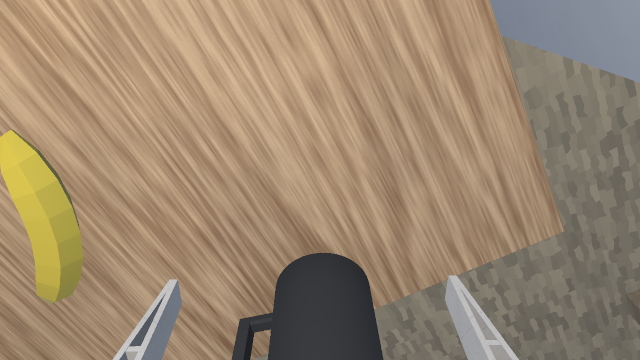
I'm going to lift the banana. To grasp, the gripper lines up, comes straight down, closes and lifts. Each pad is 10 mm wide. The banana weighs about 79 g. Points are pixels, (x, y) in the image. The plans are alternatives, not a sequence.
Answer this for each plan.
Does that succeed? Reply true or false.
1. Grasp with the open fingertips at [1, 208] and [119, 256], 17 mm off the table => false
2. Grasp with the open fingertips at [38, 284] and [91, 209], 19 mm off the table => false
